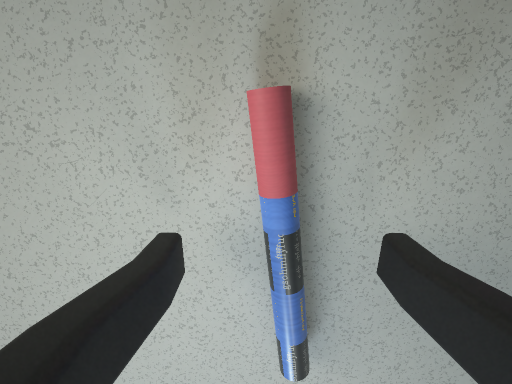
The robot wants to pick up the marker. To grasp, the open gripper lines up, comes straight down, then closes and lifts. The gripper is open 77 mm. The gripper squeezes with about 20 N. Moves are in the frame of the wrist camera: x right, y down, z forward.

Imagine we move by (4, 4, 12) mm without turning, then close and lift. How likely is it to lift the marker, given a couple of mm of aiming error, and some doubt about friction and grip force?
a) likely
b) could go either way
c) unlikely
b

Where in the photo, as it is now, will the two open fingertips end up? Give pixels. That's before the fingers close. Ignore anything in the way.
(201, 257) and (376, 258)

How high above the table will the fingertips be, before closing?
11 mm
